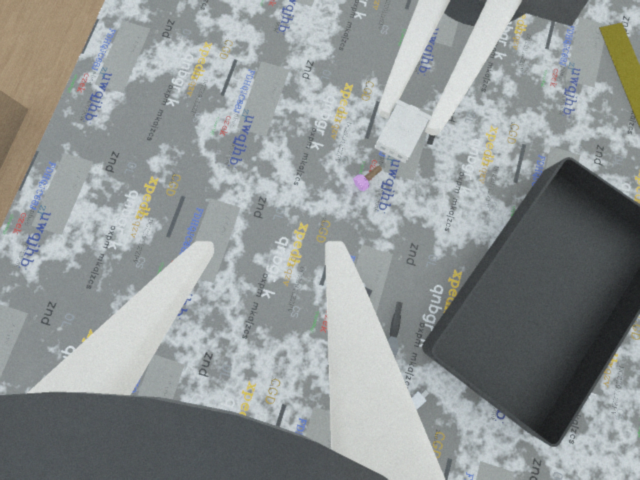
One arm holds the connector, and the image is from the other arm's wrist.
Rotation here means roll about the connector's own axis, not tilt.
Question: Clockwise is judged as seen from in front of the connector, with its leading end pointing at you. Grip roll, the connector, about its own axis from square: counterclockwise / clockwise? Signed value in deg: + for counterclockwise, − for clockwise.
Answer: -10
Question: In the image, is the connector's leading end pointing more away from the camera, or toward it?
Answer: toward
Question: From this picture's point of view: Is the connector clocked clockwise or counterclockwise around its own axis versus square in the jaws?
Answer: clockwise
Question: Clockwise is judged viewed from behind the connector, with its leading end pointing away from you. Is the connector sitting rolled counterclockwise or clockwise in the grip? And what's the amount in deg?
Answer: counterclockwise, 10°
